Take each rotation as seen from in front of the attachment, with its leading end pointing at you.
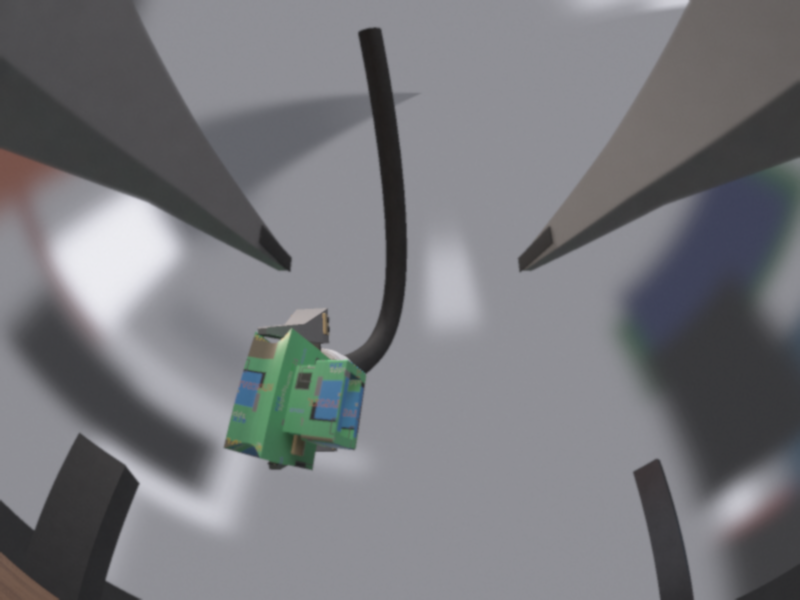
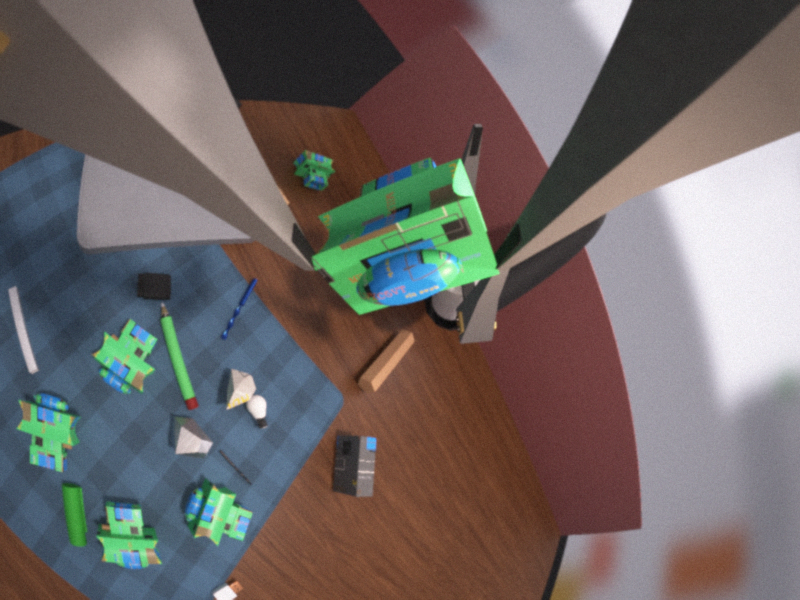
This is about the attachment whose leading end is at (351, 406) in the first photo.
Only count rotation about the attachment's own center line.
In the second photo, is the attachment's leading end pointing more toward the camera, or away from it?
Away

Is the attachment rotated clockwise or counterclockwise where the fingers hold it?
Clockwise
